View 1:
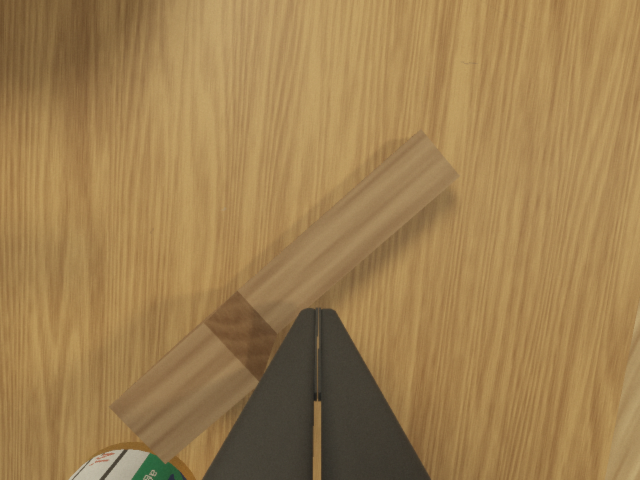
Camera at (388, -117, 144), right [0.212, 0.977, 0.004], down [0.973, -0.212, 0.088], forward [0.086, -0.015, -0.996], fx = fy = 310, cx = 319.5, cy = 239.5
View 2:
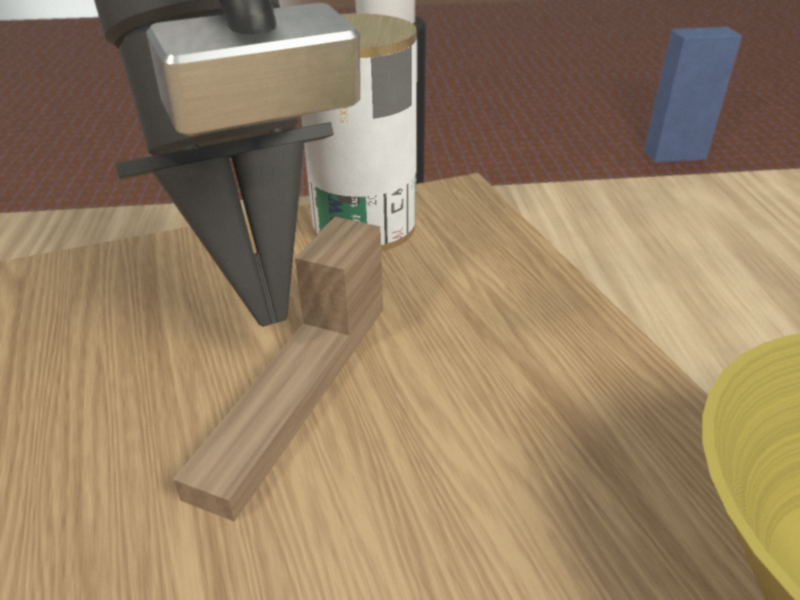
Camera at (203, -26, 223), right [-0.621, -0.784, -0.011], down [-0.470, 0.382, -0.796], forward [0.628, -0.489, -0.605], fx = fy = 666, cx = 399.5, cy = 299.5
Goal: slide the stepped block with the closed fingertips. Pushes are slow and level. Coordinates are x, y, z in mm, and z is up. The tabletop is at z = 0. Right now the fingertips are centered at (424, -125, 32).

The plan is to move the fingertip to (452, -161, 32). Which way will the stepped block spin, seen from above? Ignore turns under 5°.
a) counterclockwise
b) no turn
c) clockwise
b
